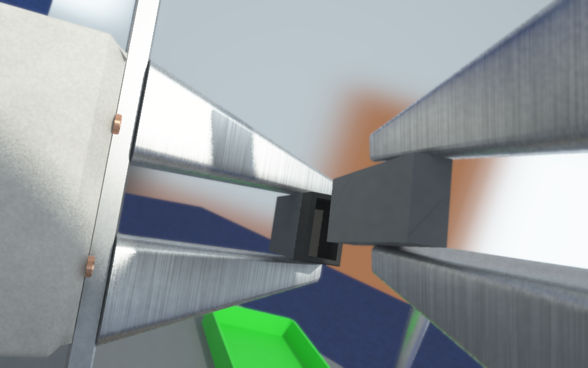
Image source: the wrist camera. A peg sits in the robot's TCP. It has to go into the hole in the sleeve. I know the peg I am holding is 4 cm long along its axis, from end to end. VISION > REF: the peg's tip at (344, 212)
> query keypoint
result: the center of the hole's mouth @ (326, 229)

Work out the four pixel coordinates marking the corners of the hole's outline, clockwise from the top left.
(316, 197), (344, 202), (336, 260), (308, 257)

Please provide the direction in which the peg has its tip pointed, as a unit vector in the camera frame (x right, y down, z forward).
[-0.29, 0.11, 0.95]

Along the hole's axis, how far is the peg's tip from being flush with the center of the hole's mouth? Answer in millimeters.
10 mm

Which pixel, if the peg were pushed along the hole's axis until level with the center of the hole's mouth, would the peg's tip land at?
(330, 212)

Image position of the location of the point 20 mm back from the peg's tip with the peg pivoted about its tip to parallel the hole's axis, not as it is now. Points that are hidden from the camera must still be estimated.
(378, 211)

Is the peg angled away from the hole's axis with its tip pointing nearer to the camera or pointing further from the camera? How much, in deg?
0 degrees

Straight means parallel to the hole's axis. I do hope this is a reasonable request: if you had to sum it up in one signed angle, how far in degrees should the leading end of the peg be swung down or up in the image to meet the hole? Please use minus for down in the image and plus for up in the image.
+3°

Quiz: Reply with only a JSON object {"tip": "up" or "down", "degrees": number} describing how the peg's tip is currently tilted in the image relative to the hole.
{"tip": "down", "degrees": 3}

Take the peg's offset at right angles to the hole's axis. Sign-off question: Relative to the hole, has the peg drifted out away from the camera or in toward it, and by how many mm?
Out away from the camera, 1 mm

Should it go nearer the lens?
Yes

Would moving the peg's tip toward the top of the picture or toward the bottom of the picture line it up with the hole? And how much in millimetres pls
5 mm down

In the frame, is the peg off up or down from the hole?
up

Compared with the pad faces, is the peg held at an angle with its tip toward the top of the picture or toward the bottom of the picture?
Down

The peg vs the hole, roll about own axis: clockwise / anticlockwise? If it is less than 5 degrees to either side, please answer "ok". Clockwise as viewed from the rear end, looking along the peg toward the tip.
ok

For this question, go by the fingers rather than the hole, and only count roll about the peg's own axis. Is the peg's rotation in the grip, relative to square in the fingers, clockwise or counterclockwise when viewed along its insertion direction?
Clockwise

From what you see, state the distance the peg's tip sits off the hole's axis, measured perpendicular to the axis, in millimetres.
5
